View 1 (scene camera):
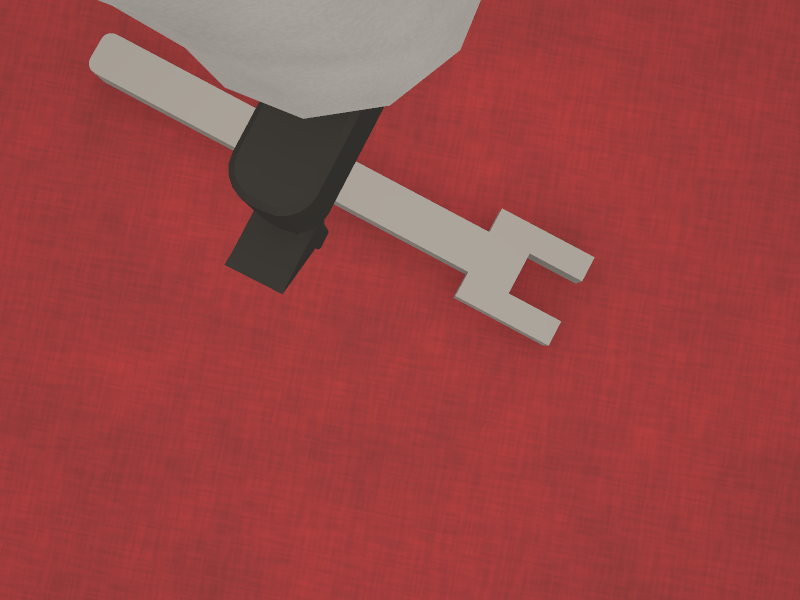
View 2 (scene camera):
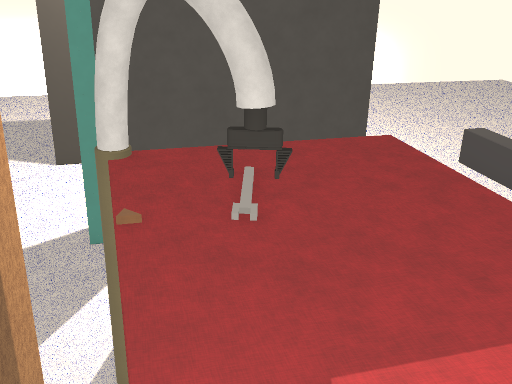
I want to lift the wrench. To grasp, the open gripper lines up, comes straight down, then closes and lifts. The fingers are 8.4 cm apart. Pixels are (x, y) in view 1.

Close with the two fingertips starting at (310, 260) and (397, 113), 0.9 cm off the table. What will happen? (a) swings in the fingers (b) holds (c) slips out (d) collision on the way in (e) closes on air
b
